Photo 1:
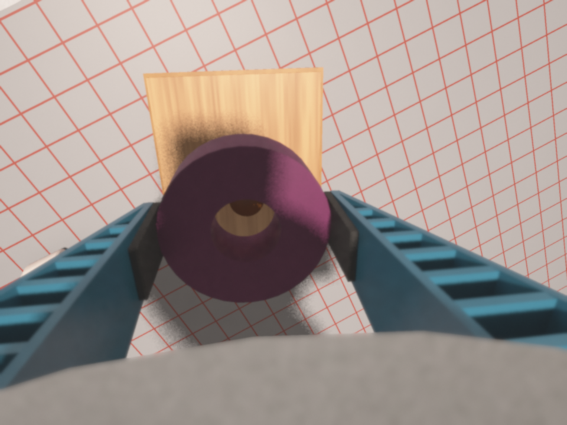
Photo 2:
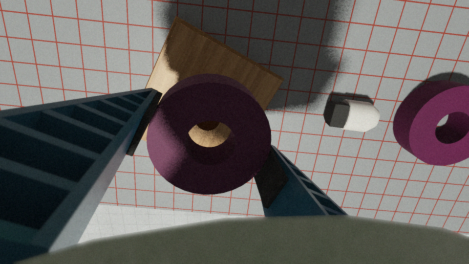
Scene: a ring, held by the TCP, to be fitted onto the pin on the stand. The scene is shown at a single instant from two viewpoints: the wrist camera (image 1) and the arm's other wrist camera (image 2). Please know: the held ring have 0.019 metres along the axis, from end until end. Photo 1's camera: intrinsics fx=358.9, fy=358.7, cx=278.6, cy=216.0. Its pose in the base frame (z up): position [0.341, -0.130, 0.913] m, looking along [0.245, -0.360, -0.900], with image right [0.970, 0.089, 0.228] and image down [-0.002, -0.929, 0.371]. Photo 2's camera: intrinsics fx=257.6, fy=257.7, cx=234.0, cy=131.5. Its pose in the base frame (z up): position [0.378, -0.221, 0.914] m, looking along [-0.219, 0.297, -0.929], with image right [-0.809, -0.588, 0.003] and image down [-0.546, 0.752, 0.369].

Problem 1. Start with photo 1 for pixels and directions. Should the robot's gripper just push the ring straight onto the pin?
Yes. It's lined up and straight, so slide it straight on.

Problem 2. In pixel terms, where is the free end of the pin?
[246, 200]

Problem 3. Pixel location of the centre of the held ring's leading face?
[244, 209]

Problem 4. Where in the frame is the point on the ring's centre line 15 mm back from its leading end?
[245, 226]

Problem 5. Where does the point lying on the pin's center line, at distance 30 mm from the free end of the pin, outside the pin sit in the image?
[248, 232]

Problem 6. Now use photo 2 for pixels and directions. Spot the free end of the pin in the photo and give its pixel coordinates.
[207, 119]

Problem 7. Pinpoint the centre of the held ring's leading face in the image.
[209, 127]

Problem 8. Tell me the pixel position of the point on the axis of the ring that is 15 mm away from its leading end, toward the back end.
[210, 140]

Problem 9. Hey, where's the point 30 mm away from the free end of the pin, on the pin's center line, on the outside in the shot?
[209, 145]

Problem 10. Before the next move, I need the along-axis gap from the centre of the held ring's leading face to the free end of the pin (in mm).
9.7 mm

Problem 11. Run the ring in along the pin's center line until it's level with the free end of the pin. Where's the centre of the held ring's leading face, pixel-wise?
[209, 120]

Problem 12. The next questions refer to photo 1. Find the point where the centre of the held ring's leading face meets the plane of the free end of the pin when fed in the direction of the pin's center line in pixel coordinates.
[244, 200]
